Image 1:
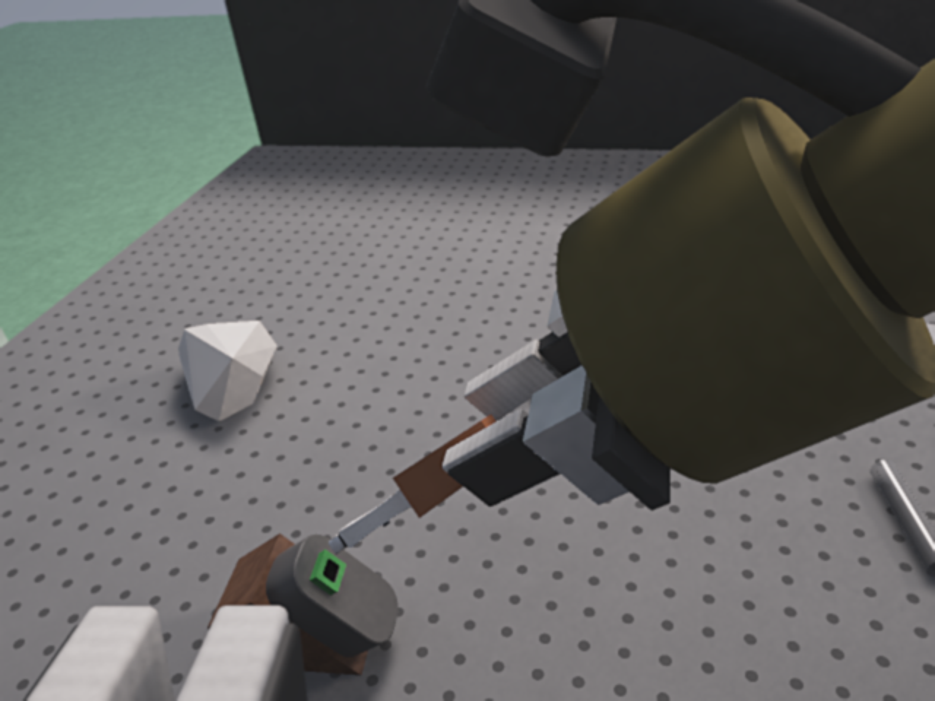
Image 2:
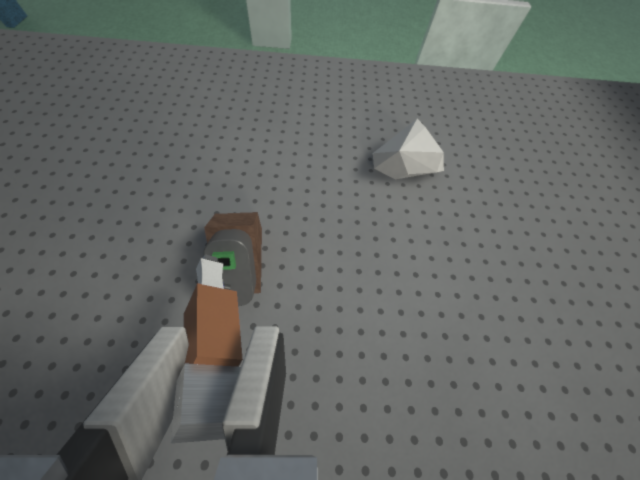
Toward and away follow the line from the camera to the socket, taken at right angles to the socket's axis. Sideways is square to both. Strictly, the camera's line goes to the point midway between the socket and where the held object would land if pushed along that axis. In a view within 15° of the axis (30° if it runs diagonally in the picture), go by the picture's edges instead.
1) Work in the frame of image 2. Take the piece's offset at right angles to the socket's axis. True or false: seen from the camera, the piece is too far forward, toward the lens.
True
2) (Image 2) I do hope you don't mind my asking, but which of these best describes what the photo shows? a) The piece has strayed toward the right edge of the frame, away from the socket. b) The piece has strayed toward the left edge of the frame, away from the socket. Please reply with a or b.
b
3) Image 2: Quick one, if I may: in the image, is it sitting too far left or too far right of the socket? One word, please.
left
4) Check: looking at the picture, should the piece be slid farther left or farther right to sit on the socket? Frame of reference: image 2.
Farther right
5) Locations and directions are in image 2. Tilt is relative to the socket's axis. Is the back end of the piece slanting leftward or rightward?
It slants rightward.
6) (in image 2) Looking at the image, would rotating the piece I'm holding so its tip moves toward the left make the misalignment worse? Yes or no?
Yes
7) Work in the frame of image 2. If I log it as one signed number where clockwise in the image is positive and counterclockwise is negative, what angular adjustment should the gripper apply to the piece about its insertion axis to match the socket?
-30°
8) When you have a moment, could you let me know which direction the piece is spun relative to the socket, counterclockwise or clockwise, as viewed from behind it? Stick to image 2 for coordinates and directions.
Clockwise
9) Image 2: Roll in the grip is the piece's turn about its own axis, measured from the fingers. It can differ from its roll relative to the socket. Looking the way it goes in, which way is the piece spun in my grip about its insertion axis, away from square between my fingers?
Clockwise
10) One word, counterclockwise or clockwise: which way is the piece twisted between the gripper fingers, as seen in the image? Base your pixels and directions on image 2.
clockwise
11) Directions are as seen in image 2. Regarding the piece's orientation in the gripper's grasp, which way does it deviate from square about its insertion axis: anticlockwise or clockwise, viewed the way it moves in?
Clockwise
